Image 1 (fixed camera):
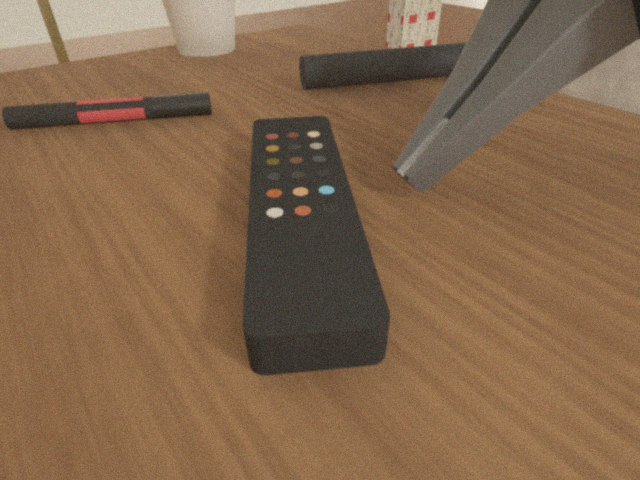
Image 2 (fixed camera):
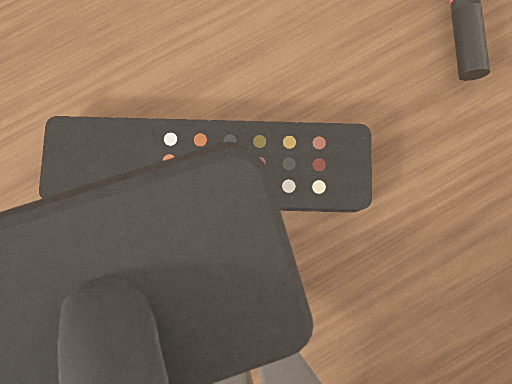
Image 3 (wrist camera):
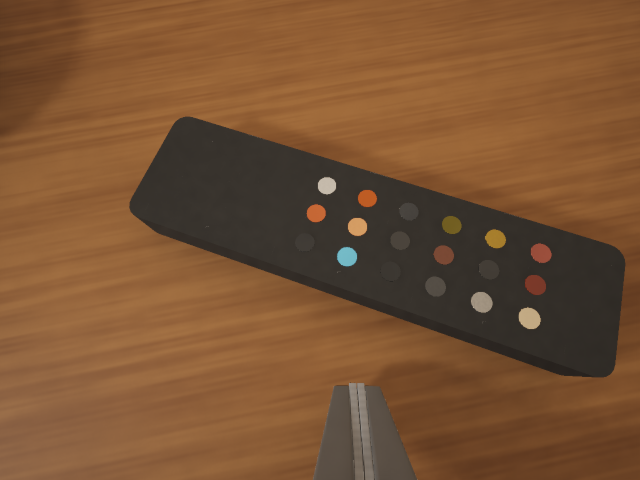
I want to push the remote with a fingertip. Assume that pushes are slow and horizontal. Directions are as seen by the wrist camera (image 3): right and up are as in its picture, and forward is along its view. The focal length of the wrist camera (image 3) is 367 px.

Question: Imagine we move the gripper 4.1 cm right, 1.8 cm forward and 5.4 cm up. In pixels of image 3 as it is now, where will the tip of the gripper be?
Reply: [457, 236]

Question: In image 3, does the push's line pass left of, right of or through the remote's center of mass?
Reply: Right of it

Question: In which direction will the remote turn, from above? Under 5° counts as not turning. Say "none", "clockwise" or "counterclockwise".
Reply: counterclockwise

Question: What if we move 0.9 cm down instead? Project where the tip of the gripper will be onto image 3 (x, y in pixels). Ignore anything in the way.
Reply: [355, 425]

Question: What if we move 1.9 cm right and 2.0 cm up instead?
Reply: [412, 337]
